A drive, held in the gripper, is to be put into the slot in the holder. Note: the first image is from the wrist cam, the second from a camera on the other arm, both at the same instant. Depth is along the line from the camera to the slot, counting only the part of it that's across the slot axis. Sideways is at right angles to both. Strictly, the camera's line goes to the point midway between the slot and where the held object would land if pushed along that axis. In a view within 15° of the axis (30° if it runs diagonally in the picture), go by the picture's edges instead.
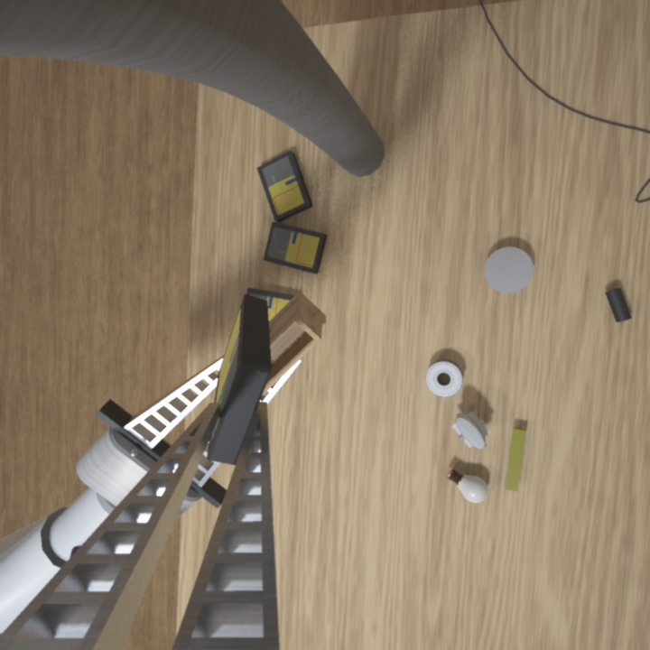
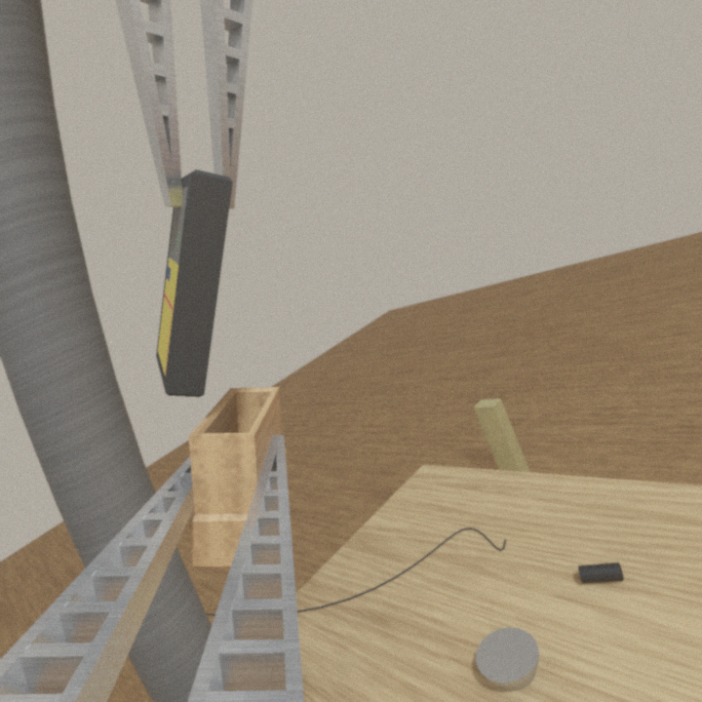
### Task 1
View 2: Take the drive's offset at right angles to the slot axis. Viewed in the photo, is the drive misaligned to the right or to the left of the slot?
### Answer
Left
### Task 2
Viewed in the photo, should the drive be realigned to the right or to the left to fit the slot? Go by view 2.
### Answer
Right
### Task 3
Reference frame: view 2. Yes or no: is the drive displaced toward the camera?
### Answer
No
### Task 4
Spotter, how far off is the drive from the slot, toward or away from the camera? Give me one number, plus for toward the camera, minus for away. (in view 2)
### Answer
-9.4 mm
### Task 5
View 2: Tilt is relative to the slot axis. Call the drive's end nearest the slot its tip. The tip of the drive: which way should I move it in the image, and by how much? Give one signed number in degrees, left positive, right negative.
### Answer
-11°
